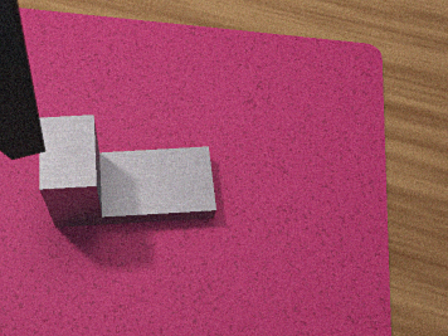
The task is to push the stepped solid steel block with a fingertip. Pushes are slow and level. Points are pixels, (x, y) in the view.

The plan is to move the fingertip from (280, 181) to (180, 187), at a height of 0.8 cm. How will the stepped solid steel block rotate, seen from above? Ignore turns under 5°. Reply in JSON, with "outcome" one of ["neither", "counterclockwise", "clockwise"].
{"outcome": "neither"}
